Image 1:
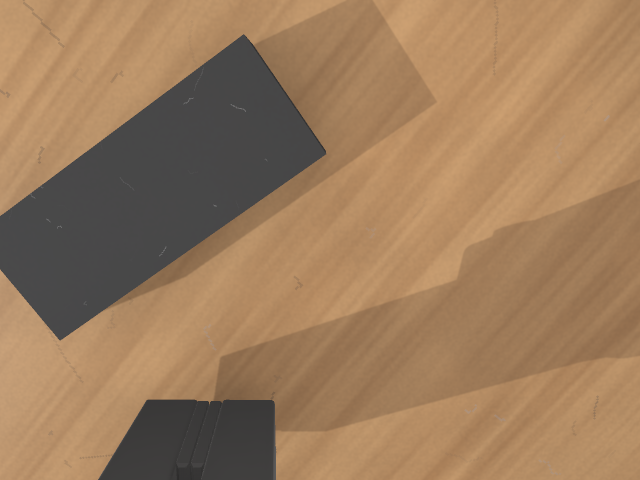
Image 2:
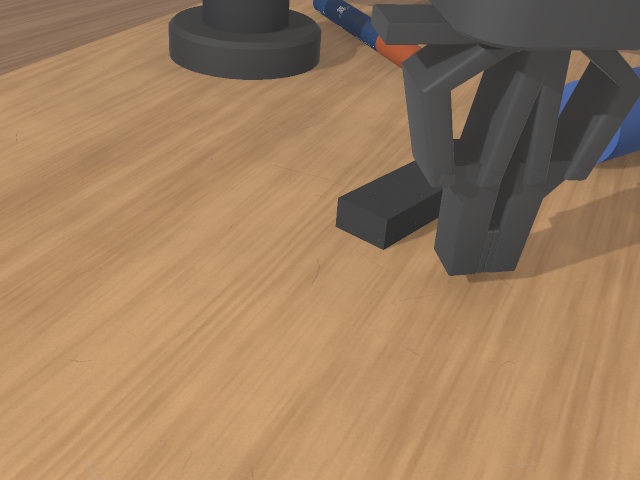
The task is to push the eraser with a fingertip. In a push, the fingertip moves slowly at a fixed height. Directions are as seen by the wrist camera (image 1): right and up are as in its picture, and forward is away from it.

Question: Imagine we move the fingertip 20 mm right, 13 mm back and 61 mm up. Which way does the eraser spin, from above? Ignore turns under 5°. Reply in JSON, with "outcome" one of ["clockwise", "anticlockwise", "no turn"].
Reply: {"outcome": "anticlockwise"}

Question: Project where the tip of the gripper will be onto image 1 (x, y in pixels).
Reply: (315, 105)

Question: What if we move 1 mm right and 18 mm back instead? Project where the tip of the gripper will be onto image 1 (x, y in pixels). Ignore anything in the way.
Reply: (198, 472)

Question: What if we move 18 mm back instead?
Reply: (190, 473)

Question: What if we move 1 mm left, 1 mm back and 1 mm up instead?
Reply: (205, 432)
